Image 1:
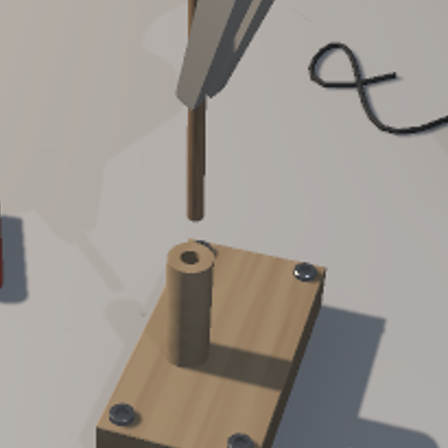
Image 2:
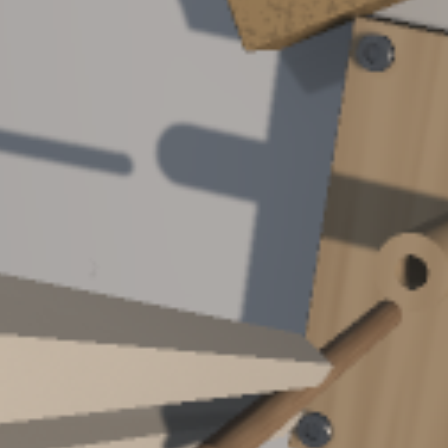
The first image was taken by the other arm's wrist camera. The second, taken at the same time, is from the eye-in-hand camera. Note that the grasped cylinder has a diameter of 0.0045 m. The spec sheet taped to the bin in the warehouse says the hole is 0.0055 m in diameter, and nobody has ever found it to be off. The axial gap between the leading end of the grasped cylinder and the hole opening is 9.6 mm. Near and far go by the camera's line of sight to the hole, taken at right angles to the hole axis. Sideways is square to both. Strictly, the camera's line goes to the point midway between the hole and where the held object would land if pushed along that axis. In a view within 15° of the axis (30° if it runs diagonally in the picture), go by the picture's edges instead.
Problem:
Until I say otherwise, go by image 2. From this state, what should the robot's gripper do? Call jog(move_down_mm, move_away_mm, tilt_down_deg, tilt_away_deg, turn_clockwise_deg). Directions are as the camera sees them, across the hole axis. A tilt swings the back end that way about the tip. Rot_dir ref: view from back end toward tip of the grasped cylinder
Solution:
jog(-3.7, -2.9, -3, 0, 0)
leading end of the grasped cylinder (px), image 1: [195, 218]
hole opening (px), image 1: [190, 257]
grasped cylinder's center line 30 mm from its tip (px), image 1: [196, 117]
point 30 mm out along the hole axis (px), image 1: [193, 164]
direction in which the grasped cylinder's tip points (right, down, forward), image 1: [0.04, 0.75, 0.66]
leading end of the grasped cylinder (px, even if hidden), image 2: [388, 313]
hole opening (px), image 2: [411, 272]
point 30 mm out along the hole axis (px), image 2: [343, 310]
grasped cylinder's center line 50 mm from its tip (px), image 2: [260, 420]
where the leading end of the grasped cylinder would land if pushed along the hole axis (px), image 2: [408, 301]
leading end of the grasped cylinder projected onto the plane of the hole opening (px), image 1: [194, 246]
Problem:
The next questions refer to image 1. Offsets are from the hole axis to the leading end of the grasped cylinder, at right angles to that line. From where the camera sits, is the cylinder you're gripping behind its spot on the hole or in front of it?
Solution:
Behind
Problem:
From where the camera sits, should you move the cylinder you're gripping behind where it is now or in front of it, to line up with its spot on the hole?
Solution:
In front
